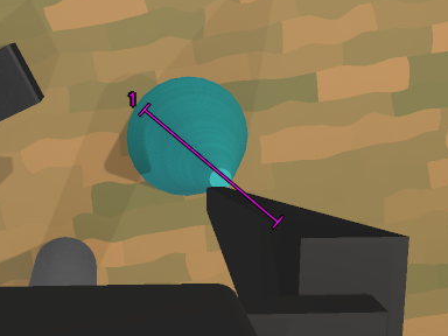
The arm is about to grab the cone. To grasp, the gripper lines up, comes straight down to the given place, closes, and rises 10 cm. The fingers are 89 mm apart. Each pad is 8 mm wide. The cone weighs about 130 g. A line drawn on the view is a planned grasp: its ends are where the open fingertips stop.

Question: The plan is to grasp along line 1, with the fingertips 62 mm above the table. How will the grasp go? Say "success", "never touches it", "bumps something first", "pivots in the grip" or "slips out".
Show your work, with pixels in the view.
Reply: Open fingertips: [144, 109] and [277, 222]
Way in: clear.
The fingers overlap it by 19 mm from their tips.
Width at the pads: 24 mm
Once gripped, the pads press on it about 20° from head-on.
Weight: about 130 g
Center of mass: [194, 146], 0 mm horizontally from the middle of where it's gripped
The pads can hold that.
Answer: success
